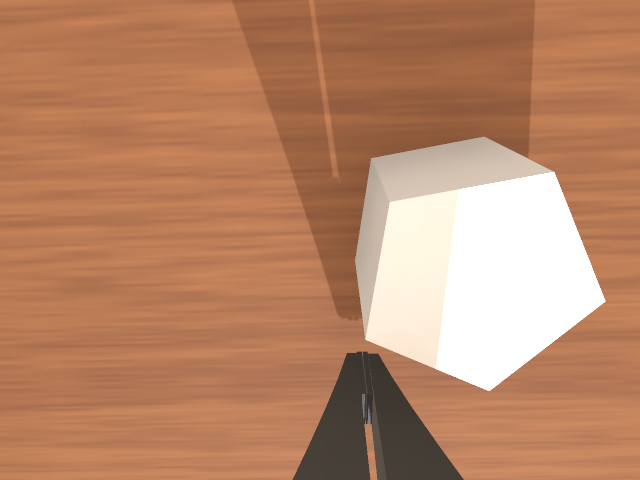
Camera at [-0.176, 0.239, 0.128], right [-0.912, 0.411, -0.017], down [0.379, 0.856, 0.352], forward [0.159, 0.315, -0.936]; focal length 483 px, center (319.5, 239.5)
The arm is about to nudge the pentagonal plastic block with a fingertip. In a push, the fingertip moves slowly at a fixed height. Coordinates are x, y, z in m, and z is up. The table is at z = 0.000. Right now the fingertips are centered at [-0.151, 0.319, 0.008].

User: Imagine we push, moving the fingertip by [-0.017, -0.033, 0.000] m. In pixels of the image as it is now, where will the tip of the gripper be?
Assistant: [373, 246]

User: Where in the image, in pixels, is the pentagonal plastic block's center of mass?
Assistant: [454, 247]

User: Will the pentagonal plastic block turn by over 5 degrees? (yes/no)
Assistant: yes

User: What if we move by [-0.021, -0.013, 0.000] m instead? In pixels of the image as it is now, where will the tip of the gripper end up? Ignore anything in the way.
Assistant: [415, 303]
